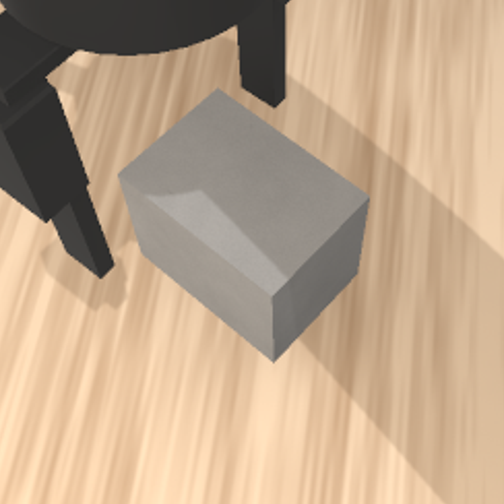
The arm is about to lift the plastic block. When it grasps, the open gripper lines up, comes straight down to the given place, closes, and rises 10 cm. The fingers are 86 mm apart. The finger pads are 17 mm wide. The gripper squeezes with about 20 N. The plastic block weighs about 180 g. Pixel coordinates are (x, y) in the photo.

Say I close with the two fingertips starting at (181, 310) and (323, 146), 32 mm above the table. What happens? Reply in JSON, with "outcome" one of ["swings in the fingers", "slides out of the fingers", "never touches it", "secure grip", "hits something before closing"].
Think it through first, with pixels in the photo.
Way in: clear.
The fingers overlap it by 25 mm from their tips.
Width at the pads: 50 mm
Once gripped, the pads press on it head-on.
Weight: about 180 g
Center of mass: (246, 227), 4 mm horizontally from the middle of where it's gripped
The pads can hold that.
Answer: {"outcome": "secure grip"}
